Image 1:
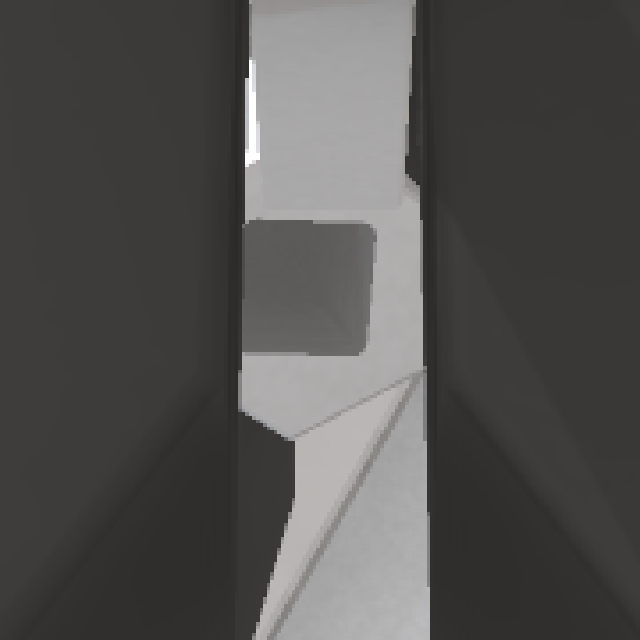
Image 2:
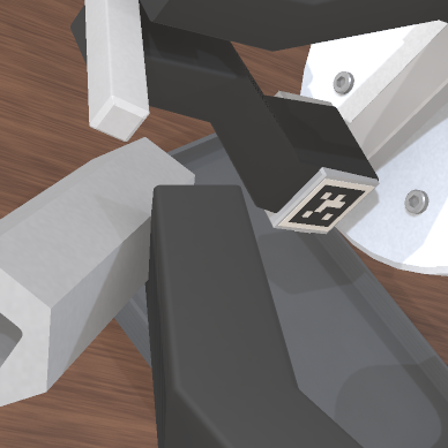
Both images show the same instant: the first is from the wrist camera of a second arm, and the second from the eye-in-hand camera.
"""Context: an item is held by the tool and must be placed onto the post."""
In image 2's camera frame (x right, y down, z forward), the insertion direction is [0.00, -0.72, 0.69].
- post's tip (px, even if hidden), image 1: (332, 149)
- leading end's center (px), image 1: (305, 288)
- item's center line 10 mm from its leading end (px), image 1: (268, 238)
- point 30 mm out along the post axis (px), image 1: (332, 343)
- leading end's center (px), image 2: (141, 196)
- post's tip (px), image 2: (119, 122)
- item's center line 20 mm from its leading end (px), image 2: (87, 241)
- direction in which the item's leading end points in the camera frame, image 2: [0.36, -0.29, 0.88]
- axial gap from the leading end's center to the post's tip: 15.0 mm
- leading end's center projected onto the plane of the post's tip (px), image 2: (135, 121)
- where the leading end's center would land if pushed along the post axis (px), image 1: (302, 184)

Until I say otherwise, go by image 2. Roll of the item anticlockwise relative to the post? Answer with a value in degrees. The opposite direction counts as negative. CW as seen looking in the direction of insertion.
1.4

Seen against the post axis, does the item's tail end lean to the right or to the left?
left

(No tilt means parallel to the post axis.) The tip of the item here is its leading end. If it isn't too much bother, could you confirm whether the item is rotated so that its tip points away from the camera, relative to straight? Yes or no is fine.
Yes

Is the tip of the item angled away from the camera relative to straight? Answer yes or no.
yes

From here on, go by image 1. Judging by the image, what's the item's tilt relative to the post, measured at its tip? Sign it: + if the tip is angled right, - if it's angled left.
11.3°

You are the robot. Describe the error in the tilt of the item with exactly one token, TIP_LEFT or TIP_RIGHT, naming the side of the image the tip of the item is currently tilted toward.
TIP_RIGHT

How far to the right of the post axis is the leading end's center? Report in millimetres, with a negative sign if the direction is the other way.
-1.4

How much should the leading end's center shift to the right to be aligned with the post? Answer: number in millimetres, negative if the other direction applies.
1.4
